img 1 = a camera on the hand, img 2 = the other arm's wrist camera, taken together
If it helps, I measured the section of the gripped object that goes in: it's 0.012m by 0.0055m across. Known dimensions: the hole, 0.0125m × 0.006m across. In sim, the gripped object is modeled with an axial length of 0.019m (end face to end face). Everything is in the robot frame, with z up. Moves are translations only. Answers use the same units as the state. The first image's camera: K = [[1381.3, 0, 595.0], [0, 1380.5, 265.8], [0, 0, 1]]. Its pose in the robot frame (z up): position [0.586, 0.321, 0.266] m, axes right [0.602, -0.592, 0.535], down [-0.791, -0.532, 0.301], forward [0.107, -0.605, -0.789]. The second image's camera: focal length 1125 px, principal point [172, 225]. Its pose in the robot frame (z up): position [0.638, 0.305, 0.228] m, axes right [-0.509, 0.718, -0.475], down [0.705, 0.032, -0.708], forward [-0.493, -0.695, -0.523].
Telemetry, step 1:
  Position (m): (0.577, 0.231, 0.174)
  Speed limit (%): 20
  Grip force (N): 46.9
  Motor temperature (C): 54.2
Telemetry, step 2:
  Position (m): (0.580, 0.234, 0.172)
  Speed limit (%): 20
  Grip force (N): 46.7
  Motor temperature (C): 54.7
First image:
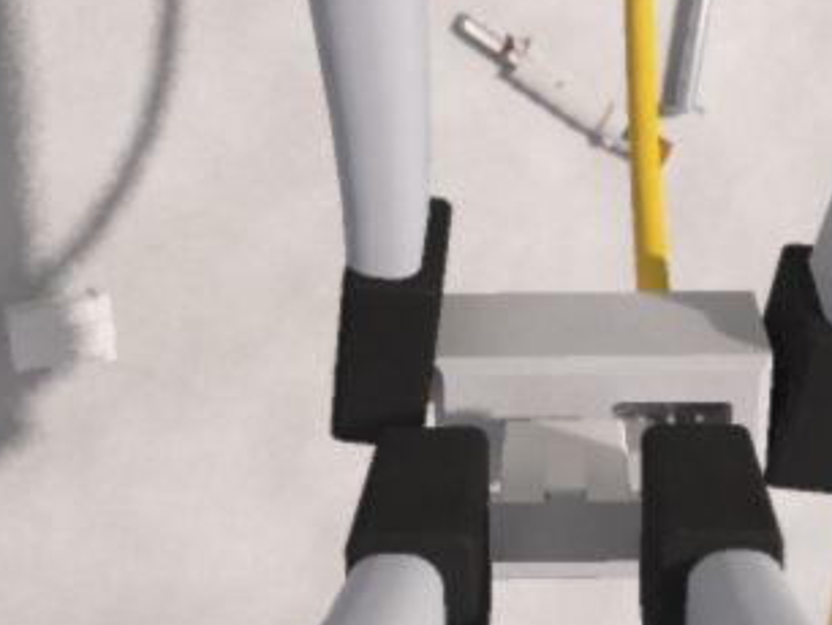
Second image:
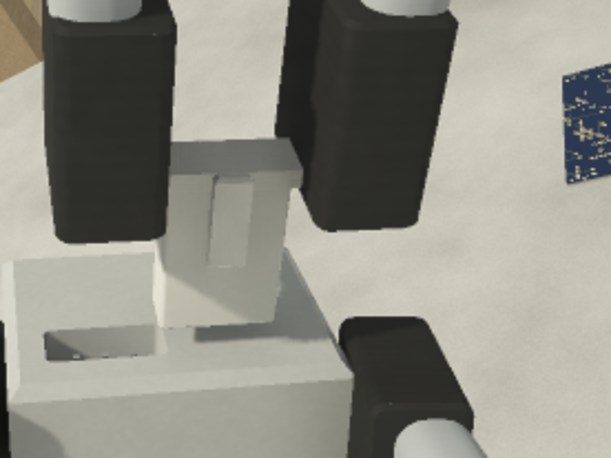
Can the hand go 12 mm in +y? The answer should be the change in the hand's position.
(0.000, 0.012, 0.000)

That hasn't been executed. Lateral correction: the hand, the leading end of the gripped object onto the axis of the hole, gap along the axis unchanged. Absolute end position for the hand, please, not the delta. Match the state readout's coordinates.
(0.587, 0.227, 0.178)
